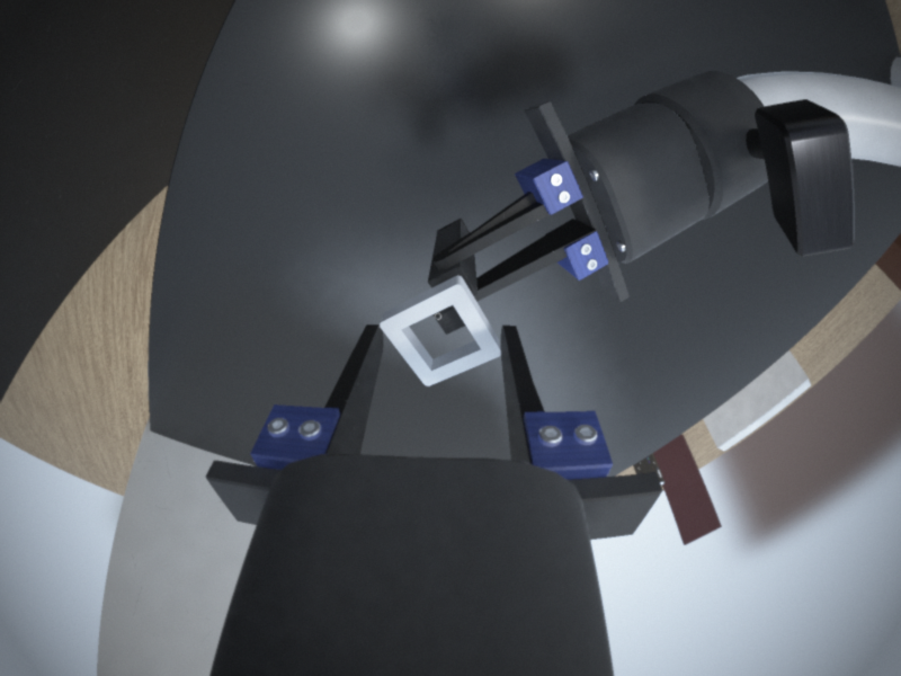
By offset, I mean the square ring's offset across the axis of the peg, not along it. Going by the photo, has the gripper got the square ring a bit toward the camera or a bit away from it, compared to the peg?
A bit away from the camera, 2 mm.

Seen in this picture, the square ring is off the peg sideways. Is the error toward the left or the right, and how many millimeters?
Toward the left, 3 mm

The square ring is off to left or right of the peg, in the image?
Left

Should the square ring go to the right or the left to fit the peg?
It should go to the right.

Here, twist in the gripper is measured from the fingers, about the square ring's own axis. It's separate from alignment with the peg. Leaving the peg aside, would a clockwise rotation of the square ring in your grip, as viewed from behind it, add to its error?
No

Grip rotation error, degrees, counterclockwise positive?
+29°

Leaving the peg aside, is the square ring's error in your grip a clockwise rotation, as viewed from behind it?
No
